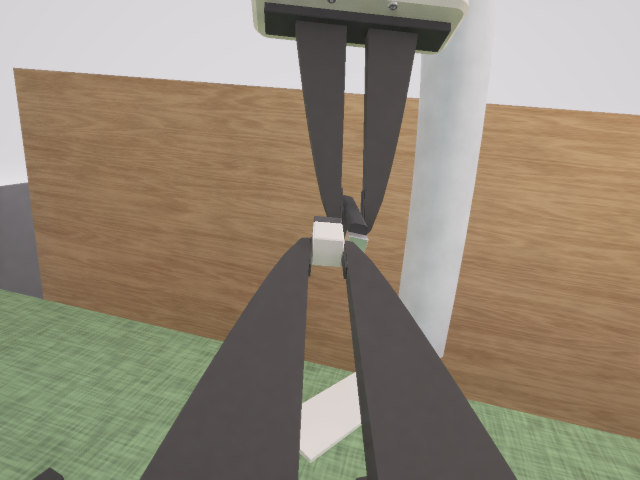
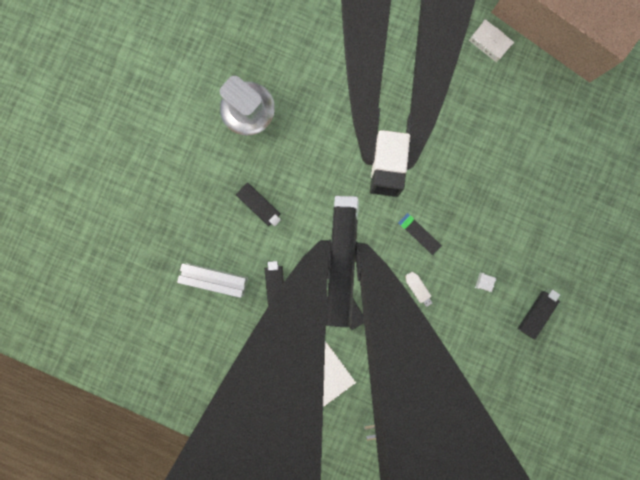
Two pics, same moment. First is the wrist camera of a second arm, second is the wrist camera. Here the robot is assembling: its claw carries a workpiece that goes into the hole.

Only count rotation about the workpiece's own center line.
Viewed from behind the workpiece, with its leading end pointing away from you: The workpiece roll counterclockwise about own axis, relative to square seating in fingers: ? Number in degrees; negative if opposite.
10

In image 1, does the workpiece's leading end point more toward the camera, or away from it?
toward

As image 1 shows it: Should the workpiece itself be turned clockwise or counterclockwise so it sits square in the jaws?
counterclockwise

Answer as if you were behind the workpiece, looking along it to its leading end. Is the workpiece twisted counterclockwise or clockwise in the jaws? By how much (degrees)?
counterclockwise, 10°
